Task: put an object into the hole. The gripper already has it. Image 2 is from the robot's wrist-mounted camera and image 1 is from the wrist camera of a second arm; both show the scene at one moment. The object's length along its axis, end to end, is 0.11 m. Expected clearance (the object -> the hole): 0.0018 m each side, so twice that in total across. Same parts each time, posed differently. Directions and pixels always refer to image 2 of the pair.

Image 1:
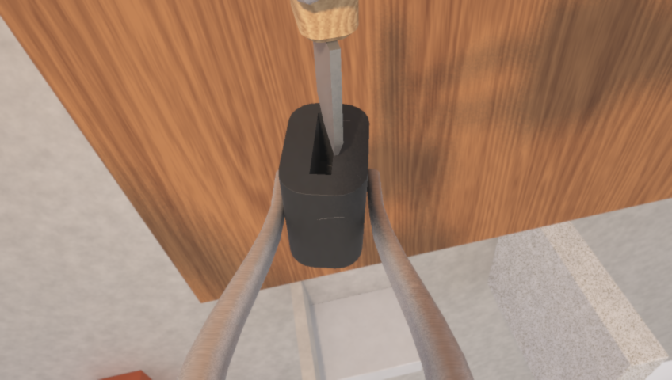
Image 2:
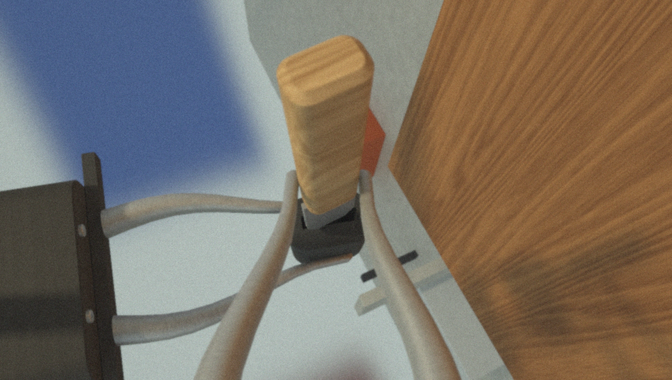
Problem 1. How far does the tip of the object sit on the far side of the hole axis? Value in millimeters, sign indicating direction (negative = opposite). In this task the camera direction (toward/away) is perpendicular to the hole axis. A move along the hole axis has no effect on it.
-1.9

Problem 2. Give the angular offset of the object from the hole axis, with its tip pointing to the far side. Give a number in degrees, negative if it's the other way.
-1

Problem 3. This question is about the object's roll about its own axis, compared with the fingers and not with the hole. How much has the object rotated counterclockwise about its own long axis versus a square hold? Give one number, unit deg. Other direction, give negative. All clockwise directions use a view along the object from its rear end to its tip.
27
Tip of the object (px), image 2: [330, 221]
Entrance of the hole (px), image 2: [329, 218]
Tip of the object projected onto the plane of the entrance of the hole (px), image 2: [329, 222]
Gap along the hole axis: 2.0 mm

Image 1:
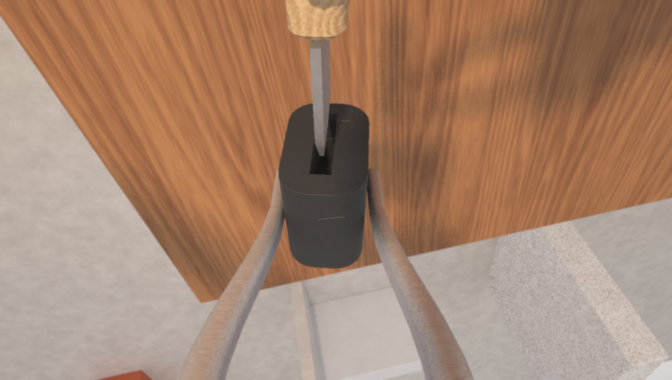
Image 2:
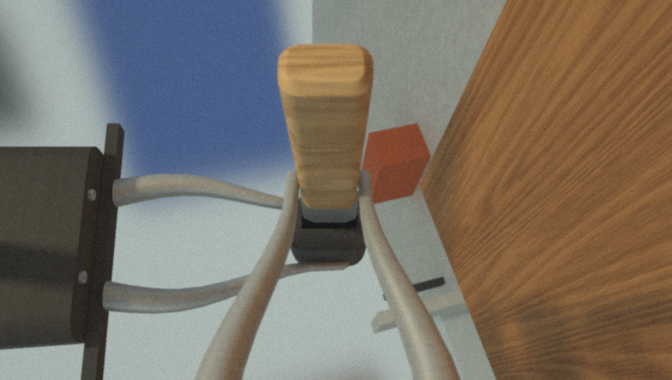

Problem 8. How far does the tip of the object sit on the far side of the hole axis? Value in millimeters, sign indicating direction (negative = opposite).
0.0

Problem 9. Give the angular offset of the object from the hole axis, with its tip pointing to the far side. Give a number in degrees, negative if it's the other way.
0

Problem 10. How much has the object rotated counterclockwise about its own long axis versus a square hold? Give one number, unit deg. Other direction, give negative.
0
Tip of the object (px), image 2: [330, 221]
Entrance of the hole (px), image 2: [330, 222]
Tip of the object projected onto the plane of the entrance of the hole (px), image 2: [330, 222]
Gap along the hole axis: 1.4 mm

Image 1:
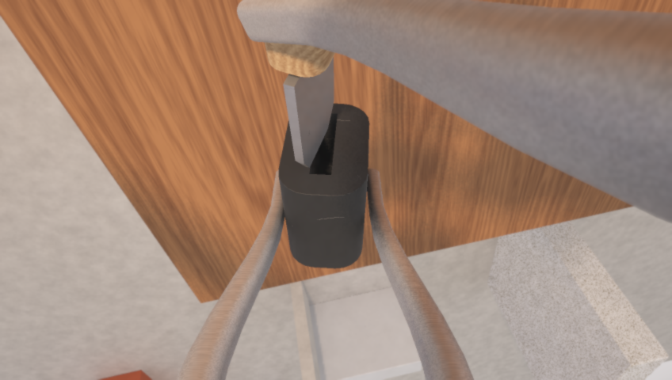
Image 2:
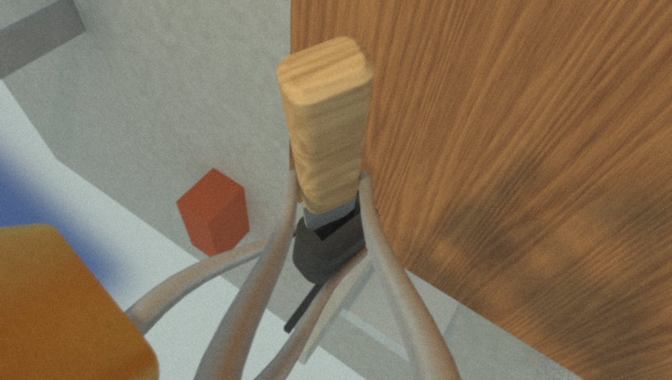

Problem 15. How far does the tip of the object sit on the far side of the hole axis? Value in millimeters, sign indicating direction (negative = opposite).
-3.0

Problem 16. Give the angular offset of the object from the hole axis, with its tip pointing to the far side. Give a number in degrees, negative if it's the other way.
9

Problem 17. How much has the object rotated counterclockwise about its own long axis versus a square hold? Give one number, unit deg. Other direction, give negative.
24
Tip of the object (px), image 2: [330, 221]
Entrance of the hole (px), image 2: [339, 219]
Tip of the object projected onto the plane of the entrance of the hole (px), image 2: [329, 223]
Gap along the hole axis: 2.3 mm

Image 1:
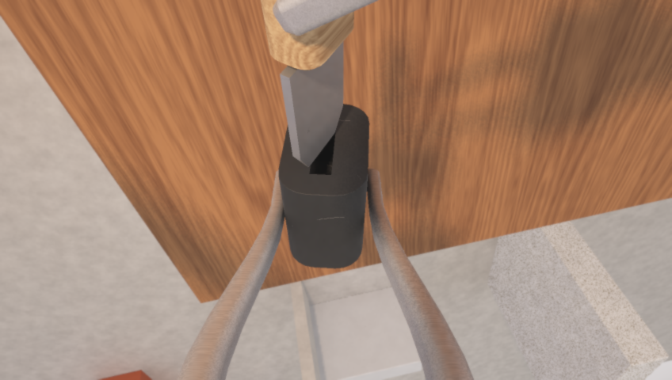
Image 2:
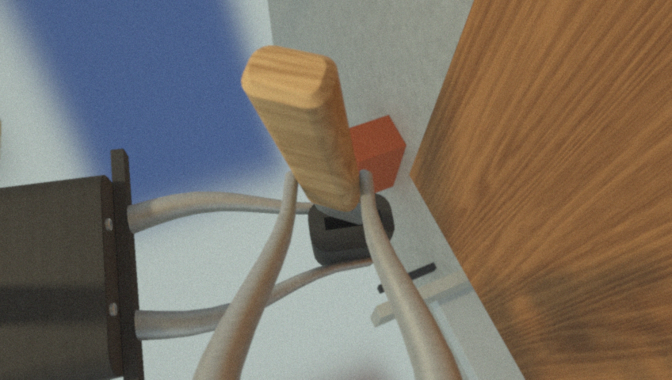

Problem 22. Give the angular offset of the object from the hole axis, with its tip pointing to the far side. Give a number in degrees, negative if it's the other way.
2

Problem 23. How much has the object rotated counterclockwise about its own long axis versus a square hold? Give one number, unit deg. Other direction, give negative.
-19
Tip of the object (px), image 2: [344, 218]
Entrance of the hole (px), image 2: [353, 220]
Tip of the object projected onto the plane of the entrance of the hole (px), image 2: [344, 219]
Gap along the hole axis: 1.0 mm

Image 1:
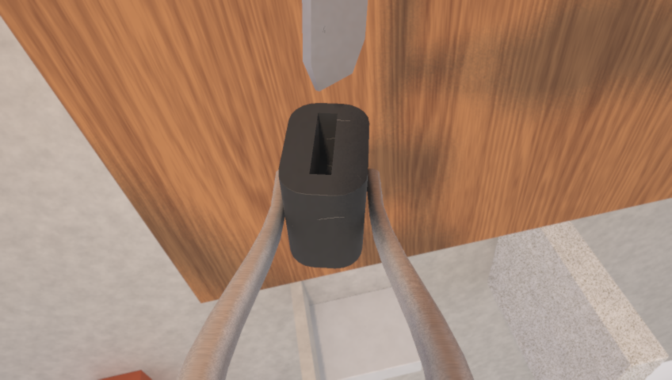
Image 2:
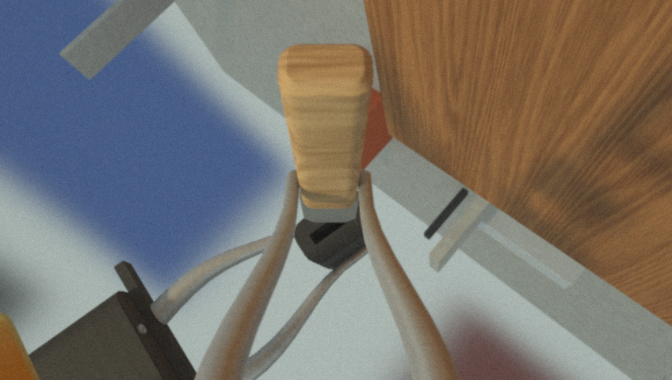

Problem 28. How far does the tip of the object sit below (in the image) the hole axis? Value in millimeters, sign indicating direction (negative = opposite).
2.2

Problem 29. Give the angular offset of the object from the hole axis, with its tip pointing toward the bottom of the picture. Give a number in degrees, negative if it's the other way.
5

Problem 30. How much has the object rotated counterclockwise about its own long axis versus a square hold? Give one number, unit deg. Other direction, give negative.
0
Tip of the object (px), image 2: [330, 221]
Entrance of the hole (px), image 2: [333, 224]
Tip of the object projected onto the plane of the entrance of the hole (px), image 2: [338, 229]
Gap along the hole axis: 20.0 mm
